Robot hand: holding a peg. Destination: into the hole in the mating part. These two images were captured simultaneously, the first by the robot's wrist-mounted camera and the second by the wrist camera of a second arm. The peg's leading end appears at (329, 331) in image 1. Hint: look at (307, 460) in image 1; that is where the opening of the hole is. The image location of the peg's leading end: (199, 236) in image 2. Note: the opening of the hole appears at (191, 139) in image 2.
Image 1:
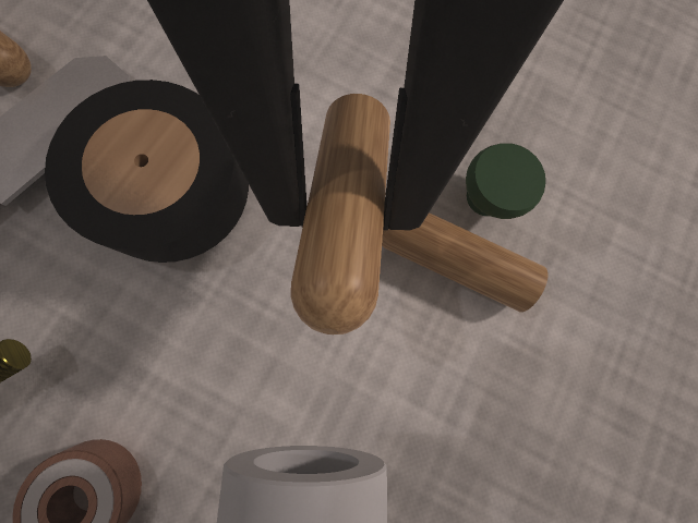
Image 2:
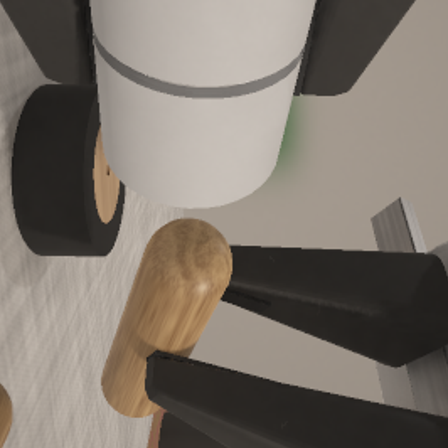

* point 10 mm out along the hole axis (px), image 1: (310, 396)
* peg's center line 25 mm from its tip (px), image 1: (344, 218)
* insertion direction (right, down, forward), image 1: [-0.03, 0.95, -0.31]
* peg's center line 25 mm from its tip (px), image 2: (166, 312)
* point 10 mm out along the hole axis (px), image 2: (188, 182)
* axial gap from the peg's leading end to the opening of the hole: 21 mm
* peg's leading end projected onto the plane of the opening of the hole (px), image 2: (208, 154)
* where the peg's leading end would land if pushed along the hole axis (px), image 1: (323, 464)

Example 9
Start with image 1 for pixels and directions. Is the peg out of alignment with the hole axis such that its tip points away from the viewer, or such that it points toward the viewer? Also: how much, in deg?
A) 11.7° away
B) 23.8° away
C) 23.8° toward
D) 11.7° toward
D

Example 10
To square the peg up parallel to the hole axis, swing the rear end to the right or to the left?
left

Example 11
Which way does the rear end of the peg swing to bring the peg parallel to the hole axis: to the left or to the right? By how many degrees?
left, 5.5°

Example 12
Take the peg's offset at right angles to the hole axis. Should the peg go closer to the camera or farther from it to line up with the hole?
Farther

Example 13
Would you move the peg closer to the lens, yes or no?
No
